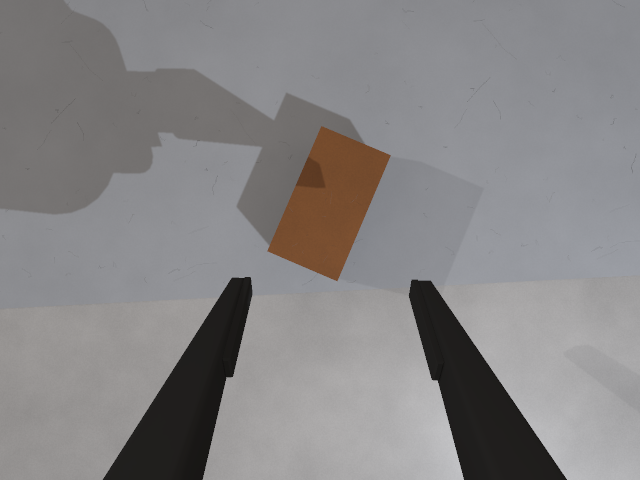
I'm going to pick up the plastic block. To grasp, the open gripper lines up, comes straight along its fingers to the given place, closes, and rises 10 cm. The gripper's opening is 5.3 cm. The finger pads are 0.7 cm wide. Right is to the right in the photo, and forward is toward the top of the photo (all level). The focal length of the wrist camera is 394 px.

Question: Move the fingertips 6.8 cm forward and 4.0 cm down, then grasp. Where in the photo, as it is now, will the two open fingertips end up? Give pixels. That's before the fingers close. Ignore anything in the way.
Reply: (268, 126) and (387, 127)

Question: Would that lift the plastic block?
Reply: No.

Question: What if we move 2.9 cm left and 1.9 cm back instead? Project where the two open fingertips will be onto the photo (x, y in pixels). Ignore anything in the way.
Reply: (165, 341) and (324, 343)

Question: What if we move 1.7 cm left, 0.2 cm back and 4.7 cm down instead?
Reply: (231, 283) and (348, 284)

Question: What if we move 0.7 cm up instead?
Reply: (248, 286) and (414, 288)

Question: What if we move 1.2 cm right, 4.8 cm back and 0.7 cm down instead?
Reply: (289, 421) and (441, 423)
